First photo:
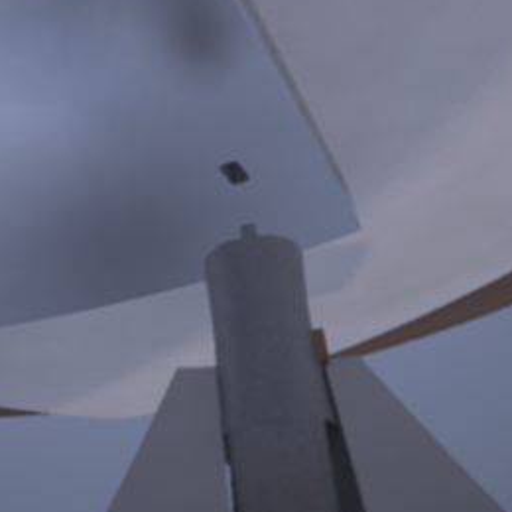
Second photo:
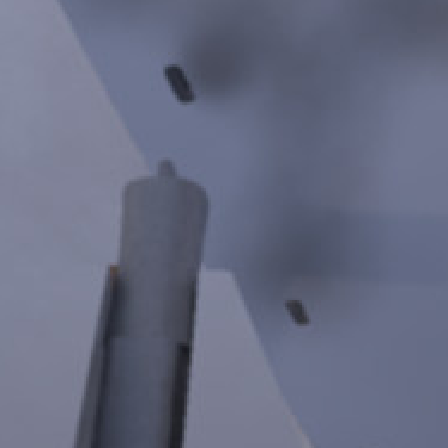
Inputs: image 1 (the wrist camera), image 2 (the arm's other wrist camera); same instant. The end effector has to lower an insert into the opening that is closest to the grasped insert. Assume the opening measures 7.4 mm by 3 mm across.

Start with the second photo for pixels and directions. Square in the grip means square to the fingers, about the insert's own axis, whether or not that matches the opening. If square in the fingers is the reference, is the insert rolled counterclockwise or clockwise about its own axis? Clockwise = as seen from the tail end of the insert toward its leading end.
counterclockwise

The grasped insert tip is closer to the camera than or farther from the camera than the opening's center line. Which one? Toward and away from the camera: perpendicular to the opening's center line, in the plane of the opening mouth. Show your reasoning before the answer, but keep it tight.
The second photo: leading end at [169, 171], opening at [179, 84]
The first photo: leading end at [249, 239], opening at [234, 173]
Let g be the gap along the axis, d the offset away from the second photo's camera, and s the offset to the right in the second photo
s ≈ 3.1 mm
In the second photo it looks 12.7 mm out along the axis: 0.58 g + 0.81 d - 0.02 s = 12.7
In the first photo it looks 8.9 mm out along the axis: 0.88 g - 0.42 d - 0.22 s = 8.9
Solving: g = 13.7 mm, d = 5.9 mm
Answer: farther

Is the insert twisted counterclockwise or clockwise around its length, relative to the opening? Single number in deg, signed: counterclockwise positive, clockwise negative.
-16

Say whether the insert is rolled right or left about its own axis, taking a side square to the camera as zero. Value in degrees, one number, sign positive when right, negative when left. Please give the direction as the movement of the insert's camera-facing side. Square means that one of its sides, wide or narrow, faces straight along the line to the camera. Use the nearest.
-15

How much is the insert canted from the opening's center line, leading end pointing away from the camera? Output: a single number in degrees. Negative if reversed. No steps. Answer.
-15

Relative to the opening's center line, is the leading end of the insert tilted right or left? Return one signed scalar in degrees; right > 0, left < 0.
-11

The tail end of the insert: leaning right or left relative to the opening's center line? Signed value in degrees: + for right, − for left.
+11

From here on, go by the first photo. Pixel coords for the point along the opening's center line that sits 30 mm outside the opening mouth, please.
[278, 369]

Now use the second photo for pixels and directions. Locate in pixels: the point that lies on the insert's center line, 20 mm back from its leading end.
[156, 291]

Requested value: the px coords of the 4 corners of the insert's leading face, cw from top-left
[158, 159], [172, 158], [180, 182], [167, 183]

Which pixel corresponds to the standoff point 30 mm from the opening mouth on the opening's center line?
[131, 209]

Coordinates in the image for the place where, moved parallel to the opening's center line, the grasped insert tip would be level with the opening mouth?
[187, 119]

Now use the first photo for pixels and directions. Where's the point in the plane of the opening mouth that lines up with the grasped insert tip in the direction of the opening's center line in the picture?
[229, 151]

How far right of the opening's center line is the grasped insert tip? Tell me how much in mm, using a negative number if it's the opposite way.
0.0

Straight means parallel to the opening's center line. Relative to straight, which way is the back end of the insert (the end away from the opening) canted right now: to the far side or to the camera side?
Camera side

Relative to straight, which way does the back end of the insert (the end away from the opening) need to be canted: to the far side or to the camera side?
Far side
